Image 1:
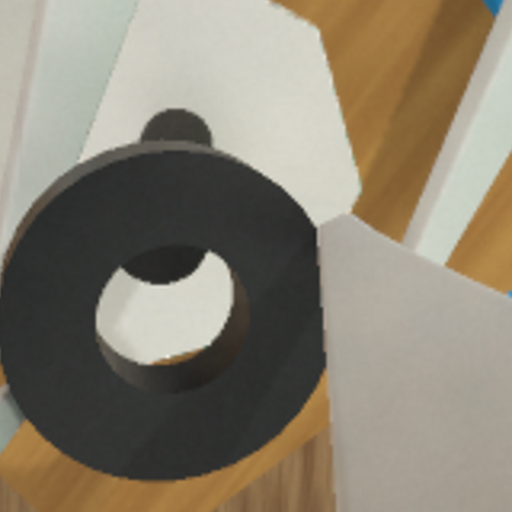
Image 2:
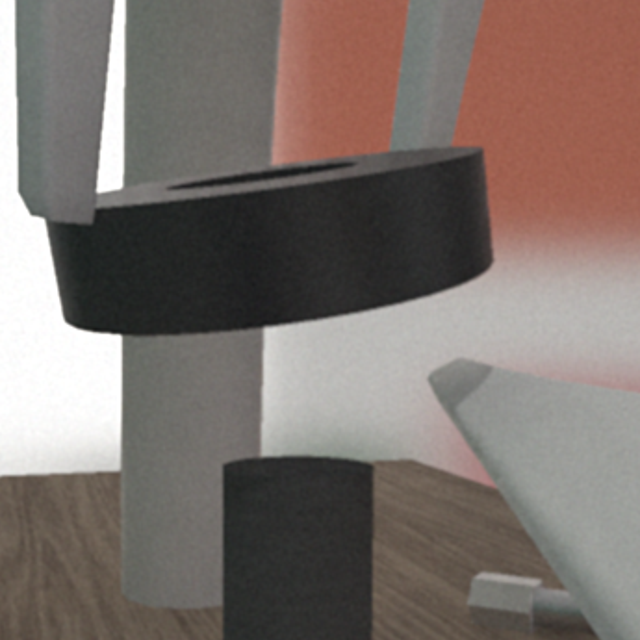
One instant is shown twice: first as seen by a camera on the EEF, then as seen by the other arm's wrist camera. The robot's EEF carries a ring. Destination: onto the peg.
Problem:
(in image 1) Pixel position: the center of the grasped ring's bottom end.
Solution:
(162, 296)
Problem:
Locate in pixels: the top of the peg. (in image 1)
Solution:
(159, 238)
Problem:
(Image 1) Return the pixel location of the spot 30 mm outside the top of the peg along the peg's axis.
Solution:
(145, 315)
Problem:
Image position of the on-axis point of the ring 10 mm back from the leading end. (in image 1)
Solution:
(172, 317)
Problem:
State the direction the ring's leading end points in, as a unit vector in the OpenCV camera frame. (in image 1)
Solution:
[-0.26, -0.16, 0.95]
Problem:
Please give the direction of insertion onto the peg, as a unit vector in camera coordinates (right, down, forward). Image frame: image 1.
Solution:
[-0.07, -0.28, 0.96]
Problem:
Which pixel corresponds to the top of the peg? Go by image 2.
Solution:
(298, 465)
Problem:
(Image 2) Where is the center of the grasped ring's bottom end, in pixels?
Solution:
(278, 286)
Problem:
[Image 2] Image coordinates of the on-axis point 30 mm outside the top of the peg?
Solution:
(299, 171)
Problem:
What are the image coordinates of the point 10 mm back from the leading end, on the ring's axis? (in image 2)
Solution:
(265, 188)
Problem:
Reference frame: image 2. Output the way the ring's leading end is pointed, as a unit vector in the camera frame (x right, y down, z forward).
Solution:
[0.13, 0.96, 0.24]
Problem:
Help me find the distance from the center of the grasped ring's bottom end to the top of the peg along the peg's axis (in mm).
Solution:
18.4 mm
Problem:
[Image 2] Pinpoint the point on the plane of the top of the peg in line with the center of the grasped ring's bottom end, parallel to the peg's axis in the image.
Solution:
(277, 463)
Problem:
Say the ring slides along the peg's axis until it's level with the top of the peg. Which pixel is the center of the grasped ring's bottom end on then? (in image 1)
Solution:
(169, 251)
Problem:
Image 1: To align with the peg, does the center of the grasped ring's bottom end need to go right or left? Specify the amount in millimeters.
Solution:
left, 1.8 mm
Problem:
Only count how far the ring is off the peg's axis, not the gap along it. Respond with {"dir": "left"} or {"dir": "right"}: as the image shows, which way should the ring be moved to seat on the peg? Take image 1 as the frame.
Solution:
{"dir": "left"}
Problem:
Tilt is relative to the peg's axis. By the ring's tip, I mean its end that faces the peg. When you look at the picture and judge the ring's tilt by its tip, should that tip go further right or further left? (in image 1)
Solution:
The tip should go further right.
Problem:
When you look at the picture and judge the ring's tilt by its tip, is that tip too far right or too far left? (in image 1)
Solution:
The tip is too far left.
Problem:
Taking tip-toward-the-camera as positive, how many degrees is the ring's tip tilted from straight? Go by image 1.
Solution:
-8 degrees
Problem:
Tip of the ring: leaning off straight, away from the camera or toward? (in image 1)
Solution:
Away
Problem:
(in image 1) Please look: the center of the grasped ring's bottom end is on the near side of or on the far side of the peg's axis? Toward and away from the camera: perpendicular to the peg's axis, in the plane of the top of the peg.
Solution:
far side
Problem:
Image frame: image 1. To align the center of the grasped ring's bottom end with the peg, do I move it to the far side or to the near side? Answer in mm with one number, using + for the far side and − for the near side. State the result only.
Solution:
-2.0
